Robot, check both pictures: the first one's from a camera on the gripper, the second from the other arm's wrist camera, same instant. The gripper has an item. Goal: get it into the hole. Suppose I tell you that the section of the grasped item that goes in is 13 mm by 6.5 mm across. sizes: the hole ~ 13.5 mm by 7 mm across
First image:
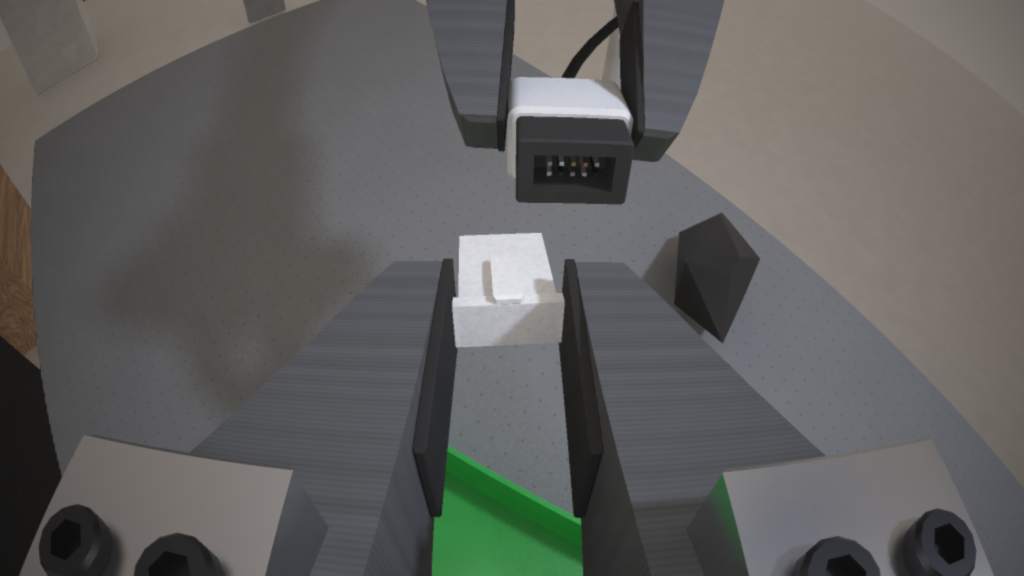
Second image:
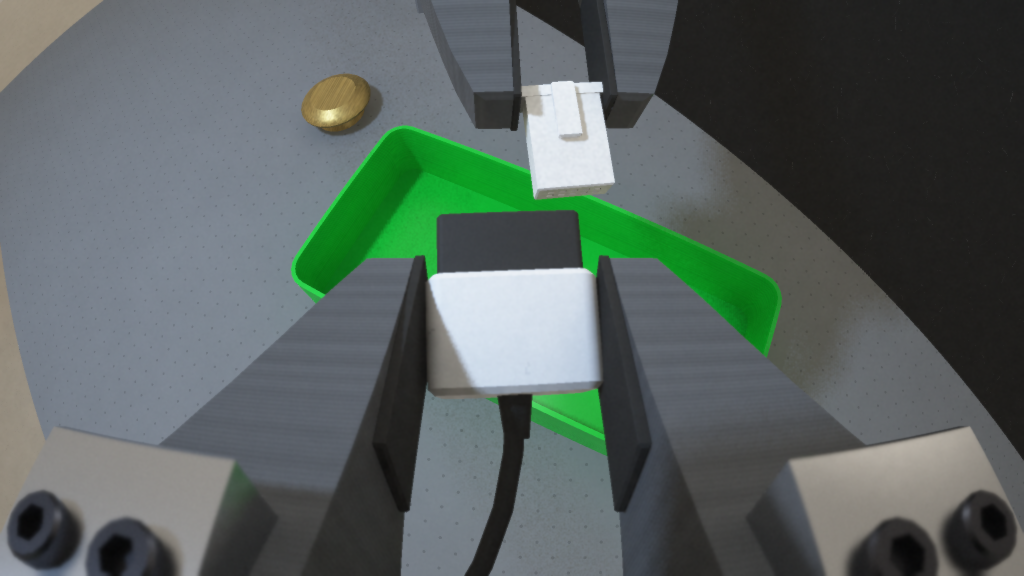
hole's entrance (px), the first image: [574, 174]
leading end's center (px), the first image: [500, 250]
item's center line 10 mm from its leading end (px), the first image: [504, 286]
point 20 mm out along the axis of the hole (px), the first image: [587, 253]
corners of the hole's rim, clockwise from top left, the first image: [534, 155], [616, 157], [611, 192], [532, 190]
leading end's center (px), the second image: [573, 192]
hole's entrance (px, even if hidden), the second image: [506, 227]
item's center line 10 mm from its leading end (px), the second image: [565, 137]
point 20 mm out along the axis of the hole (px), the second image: [501, 112]
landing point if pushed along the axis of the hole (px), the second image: [578, 244]
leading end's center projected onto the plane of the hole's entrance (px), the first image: [501, 215]
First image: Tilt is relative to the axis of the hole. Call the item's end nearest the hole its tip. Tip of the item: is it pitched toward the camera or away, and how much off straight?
Away, 9°
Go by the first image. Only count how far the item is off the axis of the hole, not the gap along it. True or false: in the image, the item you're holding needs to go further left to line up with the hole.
False
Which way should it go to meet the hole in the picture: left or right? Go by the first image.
Right
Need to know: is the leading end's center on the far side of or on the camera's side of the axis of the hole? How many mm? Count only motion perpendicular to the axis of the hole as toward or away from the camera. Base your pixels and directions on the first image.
8 mm to the far side
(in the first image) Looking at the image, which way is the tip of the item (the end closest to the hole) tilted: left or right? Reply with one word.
left
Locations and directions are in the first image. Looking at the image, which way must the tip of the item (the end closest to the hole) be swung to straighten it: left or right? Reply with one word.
right
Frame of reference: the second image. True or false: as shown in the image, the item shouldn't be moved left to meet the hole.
False
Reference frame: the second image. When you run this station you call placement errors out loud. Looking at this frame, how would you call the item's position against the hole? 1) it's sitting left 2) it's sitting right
2
